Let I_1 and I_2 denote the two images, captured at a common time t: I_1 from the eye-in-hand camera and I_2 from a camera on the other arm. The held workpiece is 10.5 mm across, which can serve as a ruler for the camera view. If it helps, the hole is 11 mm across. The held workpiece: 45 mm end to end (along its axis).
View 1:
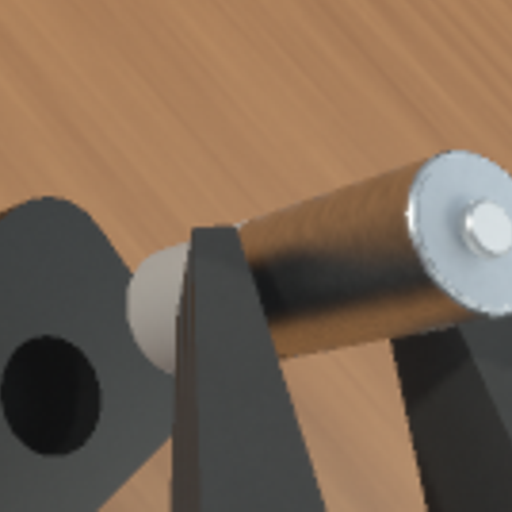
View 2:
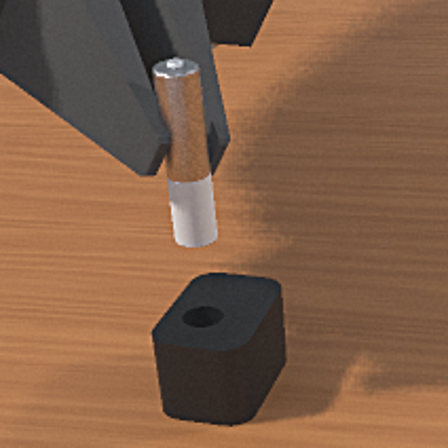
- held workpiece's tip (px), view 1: (178, 312)
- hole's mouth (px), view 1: (51, 395)
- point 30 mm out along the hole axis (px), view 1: (180, 379)
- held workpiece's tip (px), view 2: (196, 238)
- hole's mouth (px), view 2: (203, 316)
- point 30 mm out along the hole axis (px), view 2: (191, 213)
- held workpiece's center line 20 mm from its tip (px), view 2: (187, 164)
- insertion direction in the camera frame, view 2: [0.01, 0.84, 0.55]
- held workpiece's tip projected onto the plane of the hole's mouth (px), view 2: (206, 327)
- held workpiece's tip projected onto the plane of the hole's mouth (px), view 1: (68, 334)
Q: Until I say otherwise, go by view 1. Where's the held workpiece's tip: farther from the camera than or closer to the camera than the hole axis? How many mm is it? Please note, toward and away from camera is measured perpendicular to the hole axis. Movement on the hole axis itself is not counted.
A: 3.1 mm farther
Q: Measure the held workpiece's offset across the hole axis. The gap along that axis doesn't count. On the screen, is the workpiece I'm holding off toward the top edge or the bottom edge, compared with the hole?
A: top
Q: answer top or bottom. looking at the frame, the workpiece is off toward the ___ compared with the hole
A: top
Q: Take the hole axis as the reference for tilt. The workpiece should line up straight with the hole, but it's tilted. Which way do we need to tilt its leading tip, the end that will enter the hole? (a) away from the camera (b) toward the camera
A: a
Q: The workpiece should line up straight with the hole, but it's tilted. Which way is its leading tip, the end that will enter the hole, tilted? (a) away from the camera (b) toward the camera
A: b
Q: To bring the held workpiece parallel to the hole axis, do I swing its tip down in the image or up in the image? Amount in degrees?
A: 2° up
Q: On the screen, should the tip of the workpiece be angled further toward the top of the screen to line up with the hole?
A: Yes
